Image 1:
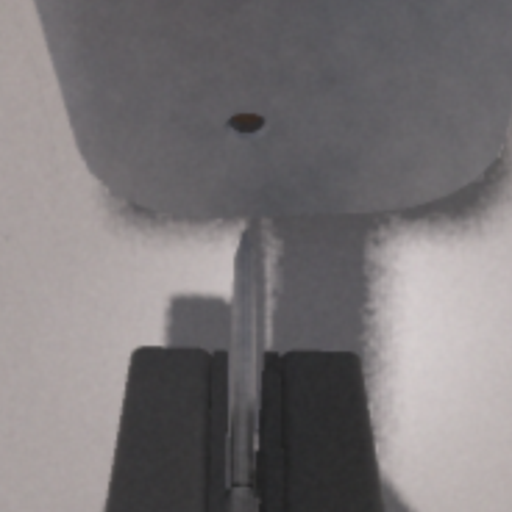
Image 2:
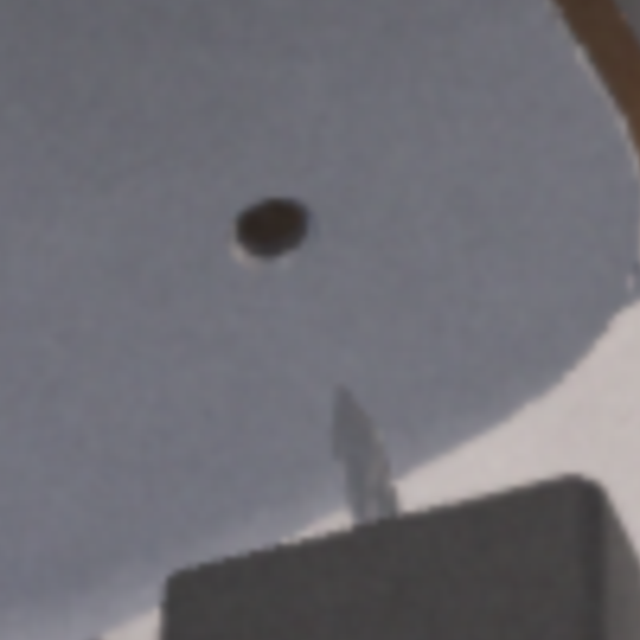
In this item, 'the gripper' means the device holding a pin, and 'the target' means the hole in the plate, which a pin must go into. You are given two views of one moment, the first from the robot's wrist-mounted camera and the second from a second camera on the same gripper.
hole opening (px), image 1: (246, 126)
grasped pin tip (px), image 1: (245, 230)
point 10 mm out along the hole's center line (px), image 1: (245, 197)
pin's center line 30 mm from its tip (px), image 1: (242, 476)
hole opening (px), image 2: (273, 235)
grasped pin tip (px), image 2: (340, 387)
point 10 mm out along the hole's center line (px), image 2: (305, 351)
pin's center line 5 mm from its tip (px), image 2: (358, 451)
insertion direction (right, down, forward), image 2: [-0.16, -0.67, 0.72]
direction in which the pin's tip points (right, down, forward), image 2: [-0.16, -0.67, 0.72]
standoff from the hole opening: 13.7 mm
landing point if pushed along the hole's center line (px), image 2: (294, 226)
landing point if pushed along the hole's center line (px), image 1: (246, 133)
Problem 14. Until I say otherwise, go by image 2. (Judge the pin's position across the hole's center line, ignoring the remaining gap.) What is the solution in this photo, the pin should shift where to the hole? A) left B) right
A
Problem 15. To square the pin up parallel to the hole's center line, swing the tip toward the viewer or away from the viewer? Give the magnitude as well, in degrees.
0°
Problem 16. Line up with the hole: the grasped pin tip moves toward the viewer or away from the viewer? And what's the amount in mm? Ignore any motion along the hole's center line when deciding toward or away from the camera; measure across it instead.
away, 0.2 mm
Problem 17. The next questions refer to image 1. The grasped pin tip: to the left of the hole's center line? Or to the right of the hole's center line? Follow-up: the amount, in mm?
0.0 mm
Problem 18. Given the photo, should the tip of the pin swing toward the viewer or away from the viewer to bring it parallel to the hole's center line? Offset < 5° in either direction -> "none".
none
